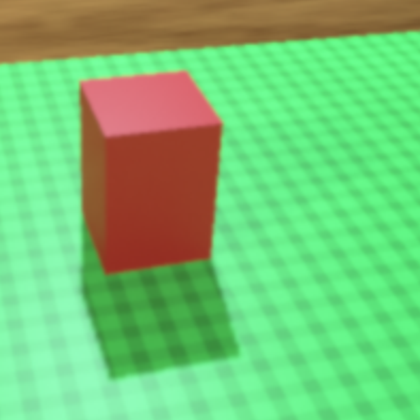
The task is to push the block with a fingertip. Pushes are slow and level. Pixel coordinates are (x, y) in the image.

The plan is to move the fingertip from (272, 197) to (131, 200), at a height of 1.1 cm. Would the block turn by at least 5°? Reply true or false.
true
